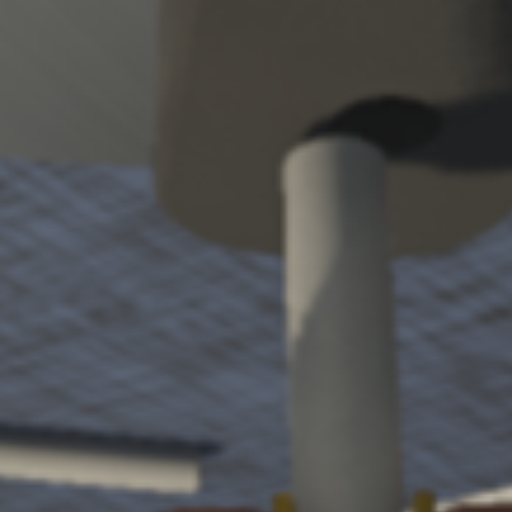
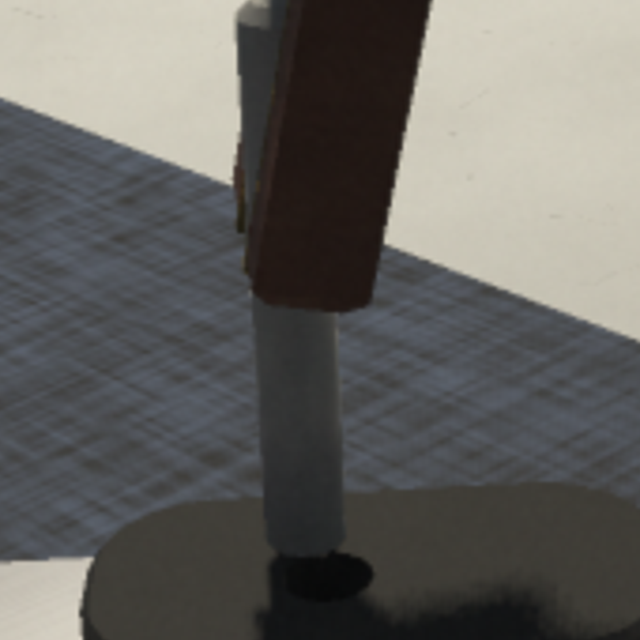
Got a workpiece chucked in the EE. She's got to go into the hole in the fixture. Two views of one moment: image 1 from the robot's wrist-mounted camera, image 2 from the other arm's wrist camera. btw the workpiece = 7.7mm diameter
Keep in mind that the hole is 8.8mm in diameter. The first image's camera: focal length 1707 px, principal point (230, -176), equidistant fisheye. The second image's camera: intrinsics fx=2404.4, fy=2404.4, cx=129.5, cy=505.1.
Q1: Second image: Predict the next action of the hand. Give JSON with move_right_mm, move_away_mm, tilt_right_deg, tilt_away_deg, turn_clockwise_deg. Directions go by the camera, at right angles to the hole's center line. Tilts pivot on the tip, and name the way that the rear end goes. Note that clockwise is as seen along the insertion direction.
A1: {"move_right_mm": 1.8, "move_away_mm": -3.8, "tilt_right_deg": -2, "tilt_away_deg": 0, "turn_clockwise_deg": 0}
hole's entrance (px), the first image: (386, 125)
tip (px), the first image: (335, 150)
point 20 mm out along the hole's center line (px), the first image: (399, 370)
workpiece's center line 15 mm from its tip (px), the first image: (342, 328)
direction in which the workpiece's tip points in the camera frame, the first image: [0.00, -0.73, 0.68]
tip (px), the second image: (306, 547)
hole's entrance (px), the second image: (327, 576)
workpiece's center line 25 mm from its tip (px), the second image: (294, 313)
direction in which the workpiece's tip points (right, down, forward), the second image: [0.08, 0.86, 0.50]
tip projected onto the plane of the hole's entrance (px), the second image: (307, 557)
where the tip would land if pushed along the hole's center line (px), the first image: (334, 137)
